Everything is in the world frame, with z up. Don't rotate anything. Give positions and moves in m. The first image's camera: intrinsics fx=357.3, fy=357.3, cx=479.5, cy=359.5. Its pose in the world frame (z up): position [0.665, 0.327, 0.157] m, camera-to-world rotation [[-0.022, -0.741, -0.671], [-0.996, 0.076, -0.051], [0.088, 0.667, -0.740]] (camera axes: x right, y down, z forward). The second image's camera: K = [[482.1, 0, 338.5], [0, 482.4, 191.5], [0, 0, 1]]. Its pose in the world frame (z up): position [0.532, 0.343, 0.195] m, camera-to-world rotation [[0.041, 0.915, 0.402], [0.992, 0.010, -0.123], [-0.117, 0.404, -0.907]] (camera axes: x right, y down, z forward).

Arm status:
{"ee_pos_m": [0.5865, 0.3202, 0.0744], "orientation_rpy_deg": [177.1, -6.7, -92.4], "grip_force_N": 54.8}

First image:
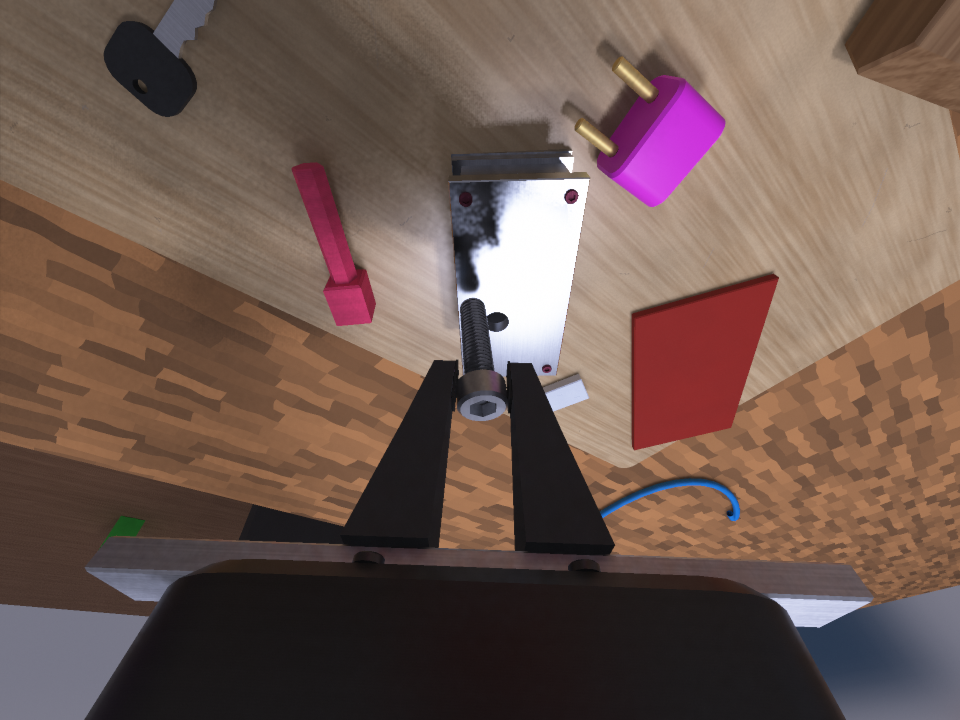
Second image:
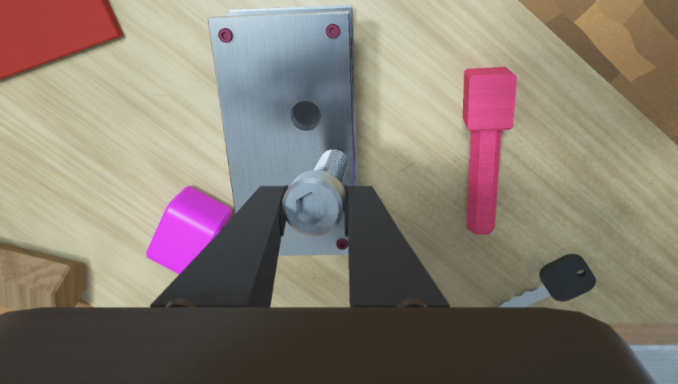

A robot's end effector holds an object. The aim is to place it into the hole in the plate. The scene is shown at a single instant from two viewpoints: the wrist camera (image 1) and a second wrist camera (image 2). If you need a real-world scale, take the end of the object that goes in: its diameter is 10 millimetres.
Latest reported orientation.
[177.1, -6.7, -92.4]
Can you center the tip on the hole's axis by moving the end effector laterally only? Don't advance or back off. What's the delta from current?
[-0.0141, -0.0097, 0.0008]
